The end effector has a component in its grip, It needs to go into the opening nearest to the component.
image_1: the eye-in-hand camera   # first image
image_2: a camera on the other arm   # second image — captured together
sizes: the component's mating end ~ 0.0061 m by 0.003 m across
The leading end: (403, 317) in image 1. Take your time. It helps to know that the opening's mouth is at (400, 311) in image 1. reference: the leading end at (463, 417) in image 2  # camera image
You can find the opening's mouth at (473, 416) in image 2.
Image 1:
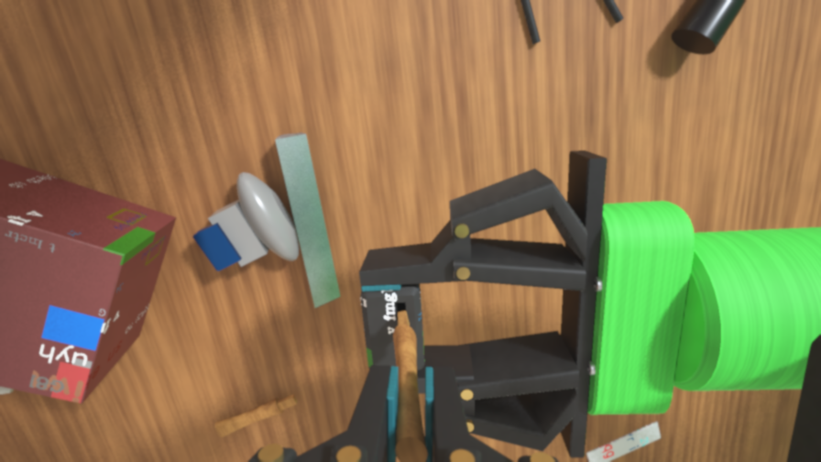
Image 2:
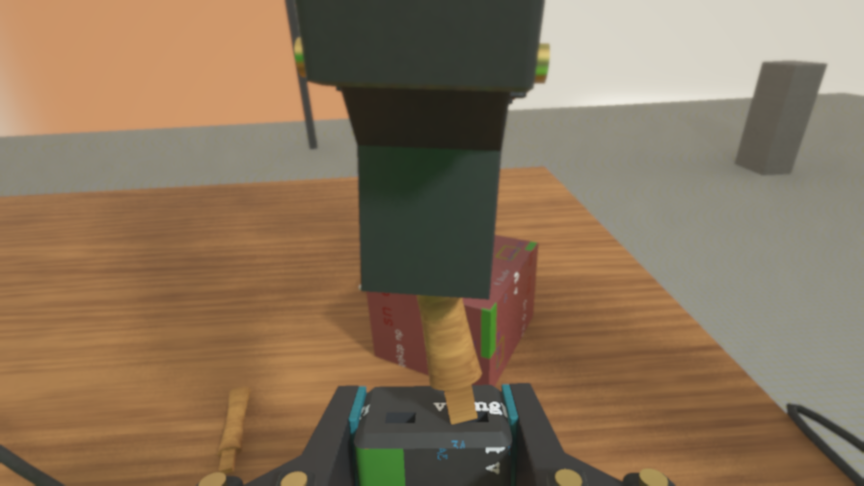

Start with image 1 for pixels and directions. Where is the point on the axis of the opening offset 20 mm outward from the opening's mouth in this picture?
(398, 342)
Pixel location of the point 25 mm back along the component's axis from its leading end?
(406, 368)
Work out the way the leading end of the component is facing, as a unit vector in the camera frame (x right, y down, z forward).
[-0.05, -0.44, 0.90]
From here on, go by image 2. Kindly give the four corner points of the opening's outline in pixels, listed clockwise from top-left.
(457, 411), (487, 411), (489, 422), (458, 422)
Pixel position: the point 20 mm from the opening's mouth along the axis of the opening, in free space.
(473, 339)
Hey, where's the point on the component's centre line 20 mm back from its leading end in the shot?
(448, 342)
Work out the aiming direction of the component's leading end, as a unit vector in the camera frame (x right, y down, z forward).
[0.18, 0.93, 0.33]
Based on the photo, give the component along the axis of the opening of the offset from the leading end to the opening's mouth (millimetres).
0.6
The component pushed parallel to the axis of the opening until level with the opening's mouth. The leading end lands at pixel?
(463, 419)
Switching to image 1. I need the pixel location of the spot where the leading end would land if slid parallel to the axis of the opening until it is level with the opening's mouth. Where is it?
(403, 316)
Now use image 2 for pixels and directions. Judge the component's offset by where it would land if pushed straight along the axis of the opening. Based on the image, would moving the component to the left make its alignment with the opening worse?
Yes
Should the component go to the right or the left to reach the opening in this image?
The right
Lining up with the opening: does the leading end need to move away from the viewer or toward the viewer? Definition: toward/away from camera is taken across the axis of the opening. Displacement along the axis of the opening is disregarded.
away
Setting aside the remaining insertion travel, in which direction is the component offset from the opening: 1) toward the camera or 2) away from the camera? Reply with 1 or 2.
1
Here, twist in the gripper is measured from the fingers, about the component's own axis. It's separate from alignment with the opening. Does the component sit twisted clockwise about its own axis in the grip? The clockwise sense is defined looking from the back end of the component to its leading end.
no
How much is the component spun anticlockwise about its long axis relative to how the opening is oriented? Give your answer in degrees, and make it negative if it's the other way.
8.8
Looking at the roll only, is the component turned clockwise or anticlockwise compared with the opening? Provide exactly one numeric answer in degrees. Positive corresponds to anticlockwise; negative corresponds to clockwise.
8.8
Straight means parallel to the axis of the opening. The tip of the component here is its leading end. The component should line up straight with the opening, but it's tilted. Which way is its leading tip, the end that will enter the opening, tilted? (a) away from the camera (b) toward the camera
a
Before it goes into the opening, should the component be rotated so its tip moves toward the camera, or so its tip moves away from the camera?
It should be rotated so its tip moves toward the camera.
